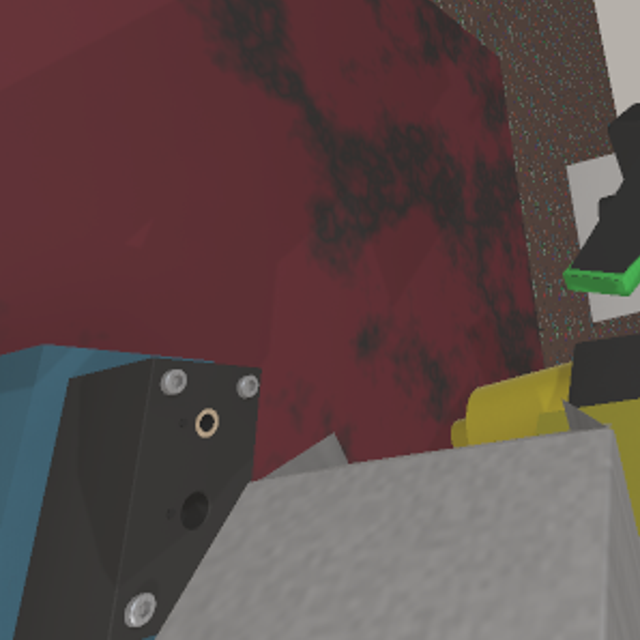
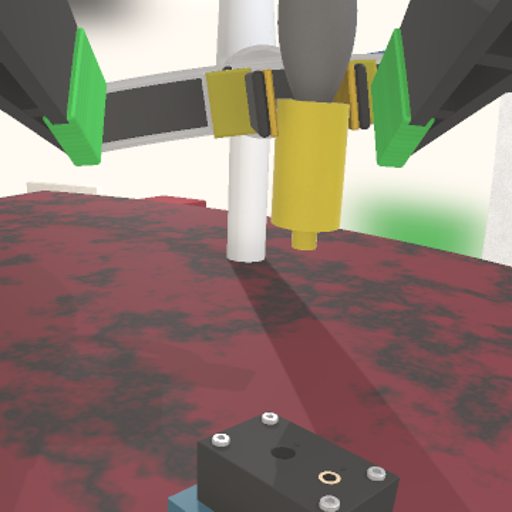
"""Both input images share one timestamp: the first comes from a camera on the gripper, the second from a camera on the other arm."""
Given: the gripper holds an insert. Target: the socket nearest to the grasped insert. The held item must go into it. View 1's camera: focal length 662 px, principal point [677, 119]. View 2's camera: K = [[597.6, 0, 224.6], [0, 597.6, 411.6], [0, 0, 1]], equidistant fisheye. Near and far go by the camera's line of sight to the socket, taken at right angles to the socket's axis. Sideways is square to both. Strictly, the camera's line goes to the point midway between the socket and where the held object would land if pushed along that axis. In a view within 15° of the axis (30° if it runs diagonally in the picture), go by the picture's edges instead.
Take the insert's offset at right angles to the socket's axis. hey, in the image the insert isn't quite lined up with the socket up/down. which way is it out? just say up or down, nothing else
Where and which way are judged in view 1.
up

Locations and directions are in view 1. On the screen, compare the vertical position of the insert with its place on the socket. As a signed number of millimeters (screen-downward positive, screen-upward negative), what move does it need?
+3.5 mm

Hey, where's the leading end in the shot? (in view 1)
[457, 436]

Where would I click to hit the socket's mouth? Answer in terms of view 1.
[196, 510]

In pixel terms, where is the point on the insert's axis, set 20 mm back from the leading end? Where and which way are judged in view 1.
[538, 414]

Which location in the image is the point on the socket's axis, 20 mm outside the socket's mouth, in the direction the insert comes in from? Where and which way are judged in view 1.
[271, 493]

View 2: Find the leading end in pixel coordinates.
[303, 247]

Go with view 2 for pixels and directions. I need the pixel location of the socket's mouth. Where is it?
[283, 452]

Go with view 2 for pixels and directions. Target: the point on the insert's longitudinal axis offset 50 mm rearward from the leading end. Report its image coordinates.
[315, 60]

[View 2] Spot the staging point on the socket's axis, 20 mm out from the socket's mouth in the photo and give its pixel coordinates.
[287, 396]

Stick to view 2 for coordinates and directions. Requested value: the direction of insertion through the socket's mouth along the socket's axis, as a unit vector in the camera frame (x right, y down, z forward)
[-0.02, 0.88, 0.47]

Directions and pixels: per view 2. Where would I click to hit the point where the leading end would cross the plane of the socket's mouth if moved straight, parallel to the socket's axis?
[287, 458]

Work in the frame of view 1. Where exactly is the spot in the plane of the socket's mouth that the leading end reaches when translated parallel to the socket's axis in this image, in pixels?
[205, 492]

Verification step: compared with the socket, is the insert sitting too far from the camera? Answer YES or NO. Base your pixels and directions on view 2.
NO
